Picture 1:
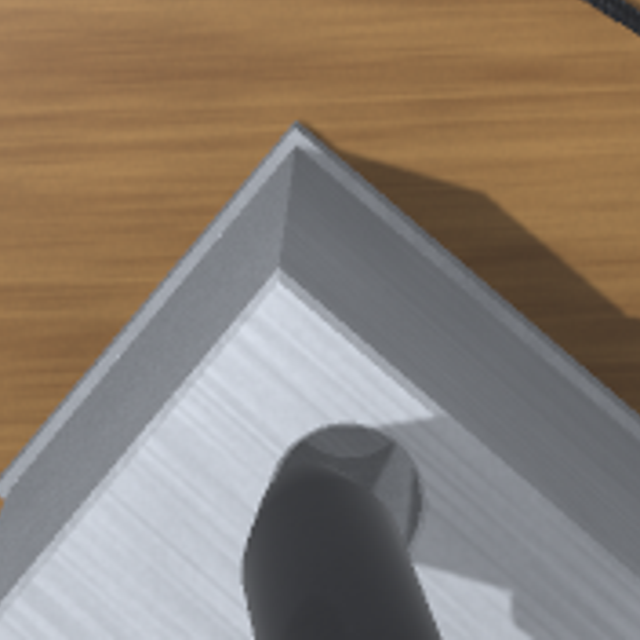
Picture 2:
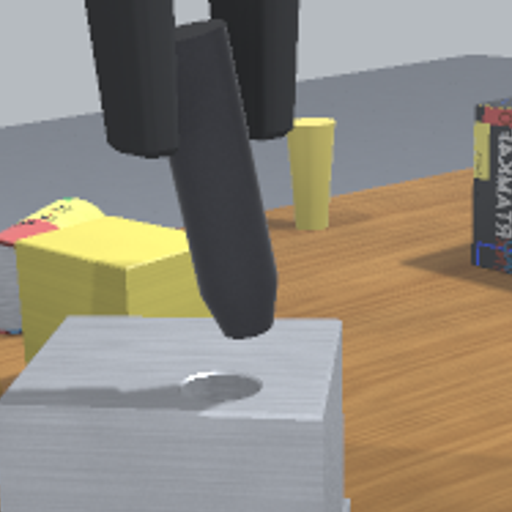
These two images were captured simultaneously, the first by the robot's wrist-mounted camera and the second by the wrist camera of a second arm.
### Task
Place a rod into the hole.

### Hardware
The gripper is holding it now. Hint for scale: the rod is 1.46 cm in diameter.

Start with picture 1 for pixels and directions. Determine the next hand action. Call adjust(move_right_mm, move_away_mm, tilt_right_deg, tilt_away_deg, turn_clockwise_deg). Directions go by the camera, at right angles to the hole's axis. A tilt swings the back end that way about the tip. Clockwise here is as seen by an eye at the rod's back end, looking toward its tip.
adjust(3.7, 5.0, -11, -1, 0)
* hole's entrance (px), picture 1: (346,504)
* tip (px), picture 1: (308,513)
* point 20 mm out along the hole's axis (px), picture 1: (343,613)
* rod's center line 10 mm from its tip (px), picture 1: (325,570)
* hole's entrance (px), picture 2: (220,386)
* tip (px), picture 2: (248,327)
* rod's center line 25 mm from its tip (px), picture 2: (220,201)
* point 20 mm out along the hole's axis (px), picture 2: (216,285)
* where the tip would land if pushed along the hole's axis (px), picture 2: (250,390)
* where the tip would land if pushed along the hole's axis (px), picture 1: (312,452)
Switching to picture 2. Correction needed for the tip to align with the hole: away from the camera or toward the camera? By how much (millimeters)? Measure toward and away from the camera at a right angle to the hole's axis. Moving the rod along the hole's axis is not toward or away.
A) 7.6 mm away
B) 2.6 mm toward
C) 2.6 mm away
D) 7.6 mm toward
C
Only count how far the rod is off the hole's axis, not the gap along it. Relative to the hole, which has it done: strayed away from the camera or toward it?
toward
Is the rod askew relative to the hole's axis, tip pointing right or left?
right
